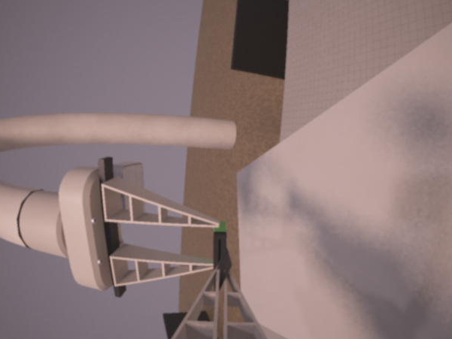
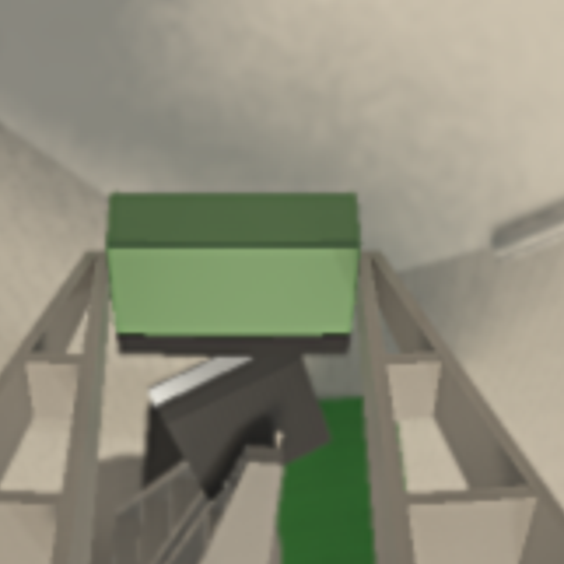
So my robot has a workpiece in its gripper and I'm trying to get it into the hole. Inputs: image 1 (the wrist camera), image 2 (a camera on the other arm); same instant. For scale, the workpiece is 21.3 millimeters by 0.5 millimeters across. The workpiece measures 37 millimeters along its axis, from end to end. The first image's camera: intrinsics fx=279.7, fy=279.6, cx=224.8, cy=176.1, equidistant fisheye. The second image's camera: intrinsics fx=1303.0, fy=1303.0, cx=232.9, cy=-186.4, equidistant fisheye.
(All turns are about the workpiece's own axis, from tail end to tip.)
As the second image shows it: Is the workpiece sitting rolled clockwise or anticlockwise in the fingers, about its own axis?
anticlockwise
